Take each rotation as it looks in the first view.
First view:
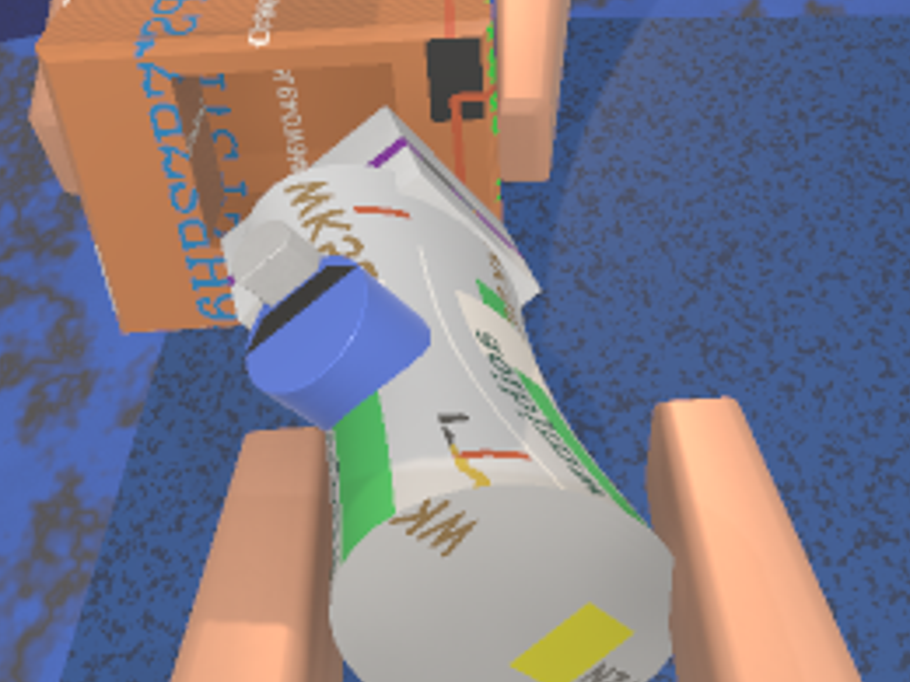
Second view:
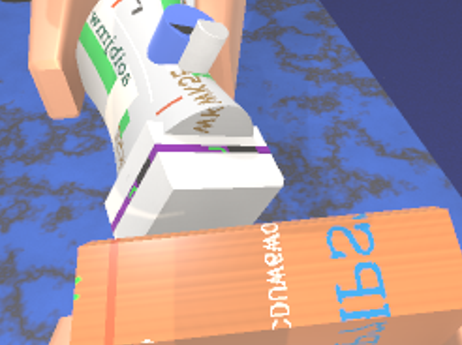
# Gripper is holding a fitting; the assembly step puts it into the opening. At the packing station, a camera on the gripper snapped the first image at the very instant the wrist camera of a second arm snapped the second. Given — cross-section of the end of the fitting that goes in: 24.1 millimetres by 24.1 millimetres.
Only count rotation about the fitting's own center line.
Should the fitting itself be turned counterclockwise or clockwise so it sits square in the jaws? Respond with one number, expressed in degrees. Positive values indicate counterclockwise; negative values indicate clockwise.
-32

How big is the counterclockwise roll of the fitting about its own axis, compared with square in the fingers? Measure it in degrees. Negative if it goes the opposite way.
+32
